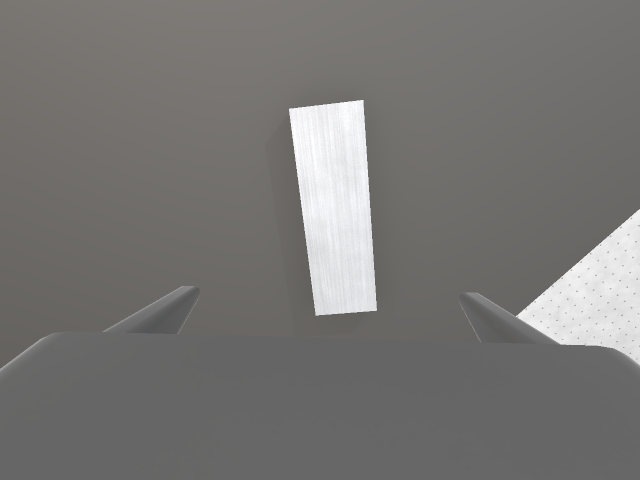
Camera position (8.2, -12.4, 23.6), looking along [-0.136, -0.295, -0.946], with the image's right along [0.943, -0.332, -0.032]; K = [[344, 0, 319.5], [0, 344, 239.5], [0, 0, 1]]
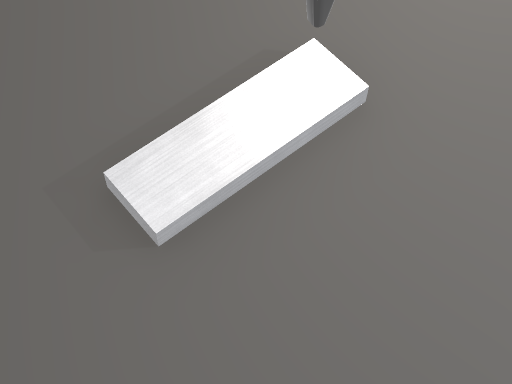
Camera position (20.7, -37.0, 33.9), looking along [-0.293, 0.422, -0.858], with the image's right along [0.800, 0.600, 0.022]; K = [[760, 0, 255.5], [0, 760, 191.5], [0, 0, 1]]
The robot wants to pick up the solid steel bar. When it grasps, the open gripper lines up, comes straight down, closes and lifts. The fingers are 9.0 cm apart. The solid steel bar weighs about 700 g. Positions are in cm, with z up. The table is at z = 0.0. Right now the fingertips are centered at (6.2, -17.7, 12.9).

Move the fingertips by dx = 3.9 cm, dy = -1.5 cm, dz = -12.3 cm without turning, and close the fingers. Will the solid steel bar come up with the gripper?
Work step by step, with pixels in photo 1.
Open fingertips: (324, 210) and (457, 212)
Their height above the table: 0.6 cm
Way in: a finger hits the solid steel bar at (324, 210).
Answer: No.

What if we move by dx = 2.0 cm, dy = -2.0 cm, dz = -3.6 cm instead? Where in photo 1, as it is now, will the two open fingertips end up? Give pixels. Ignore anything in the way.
(285, 280) and (483, 284)

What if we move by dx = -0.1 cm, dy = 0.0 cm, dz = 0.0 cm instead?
(198, 292) and (456, 298)

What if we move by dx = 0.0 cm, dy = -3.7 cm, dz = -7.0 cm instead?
(272, 289) and (429, 293)

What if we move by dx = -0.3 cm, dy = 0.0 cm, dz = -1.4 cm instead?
(205, 277) and (437, 282)

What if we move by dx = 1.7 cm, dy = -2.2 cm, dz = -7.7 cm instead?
(292, 253) and (449, 257)

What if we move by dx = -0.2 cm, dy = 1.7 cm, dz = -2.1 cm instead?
(196, 230) and (425, 234)

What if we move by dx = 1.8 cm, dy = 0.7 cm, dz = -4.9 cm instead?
(265, 221) and (457, 224)

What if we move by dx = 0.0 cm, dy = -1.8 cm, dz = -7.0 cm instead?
(259, 261) and (421, 265)
